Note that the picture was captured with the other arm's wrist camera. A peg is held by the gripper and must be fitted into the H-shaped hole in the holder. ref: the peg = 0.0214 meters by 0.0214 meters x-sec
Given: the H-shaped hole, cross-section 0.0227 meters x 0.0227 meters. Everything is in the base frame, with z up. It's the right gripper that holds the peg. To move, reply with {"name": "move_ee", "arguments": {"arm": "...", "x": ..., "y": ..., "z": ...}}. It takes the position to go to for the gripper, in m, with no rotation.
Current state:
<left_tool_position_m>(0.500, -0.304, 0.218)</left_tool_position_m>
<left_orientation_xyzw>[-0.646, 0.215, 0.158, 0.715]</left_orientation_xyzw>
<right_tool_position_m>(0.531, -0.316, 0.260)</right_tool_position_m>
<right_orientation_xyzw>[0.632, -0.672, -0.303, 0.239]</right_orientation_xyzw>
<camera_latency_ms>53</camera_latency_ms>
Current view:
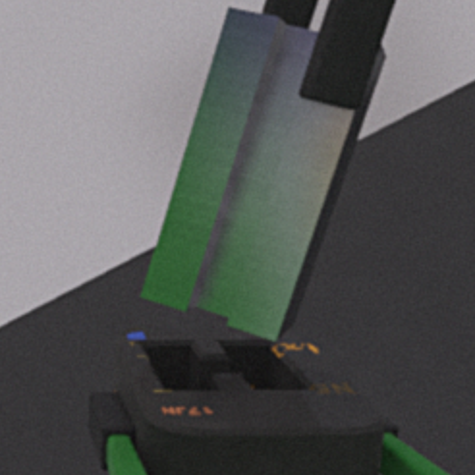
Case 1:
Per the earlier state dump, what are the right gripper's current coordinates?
(0.531, -0.316, 0.260)
